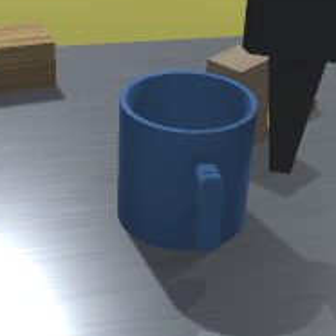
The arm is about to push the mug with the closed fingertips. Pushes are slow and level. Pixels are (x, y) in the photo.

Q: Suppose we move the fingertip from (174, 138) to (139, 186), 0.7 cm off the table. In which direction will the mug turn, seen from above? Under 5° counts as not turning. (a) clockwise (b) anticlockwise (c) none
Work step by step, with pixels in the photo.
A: In the photo, it goes mostly down.
The center of mass is at (186, 173). Projected to the push's height, it's at (183, 208).
The push's line passes left of the center of mass.
Pushing down, left of the center of mass, turns it counterclockwise.
Answer: b
